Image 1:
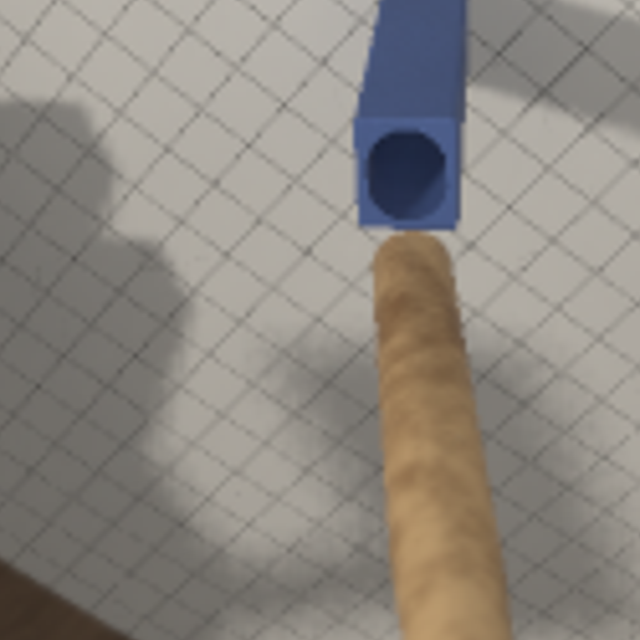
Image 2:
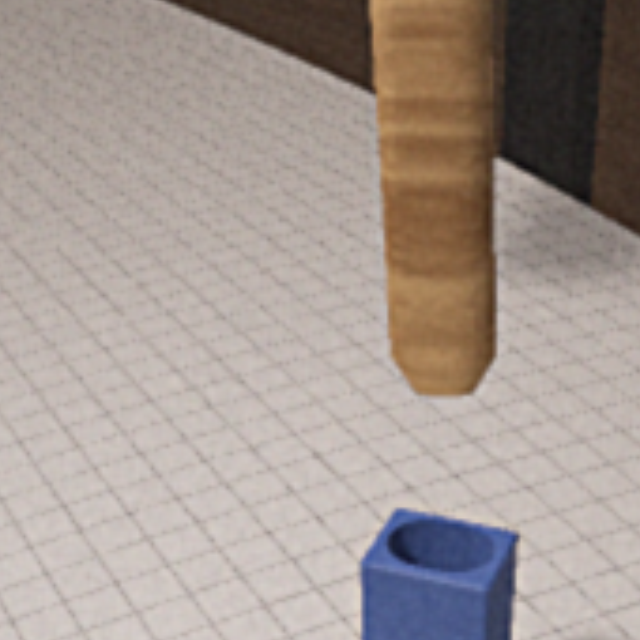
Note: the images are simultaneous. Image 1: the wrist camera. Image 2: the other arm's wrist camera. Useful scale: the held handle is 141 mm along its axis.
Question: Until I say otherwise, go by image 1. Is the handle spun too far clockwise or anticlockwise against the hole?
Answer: anticlockwise

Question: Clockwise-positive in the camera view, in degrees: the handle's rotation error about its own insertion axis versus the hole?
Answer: -7°

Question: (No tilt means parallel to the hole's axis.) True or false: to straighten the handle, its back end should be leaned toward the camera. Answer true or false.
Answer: false

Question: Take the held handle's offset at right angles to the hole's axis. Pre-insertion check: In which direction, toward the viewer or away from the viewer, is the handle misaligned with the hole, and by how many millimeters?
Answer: Toward the viewer, 0.7 mm

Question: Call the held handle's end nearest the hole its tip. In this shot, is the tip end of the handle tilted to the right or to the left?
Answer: It's tilted to the left.

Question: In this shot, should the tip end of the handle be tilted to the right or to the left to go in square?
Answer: It should be tilted to the right.

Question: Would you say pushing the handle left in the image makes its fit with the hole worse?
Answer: No

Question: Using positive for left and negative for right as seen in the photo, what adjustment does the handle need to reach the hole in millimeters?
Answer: +1.7 mm
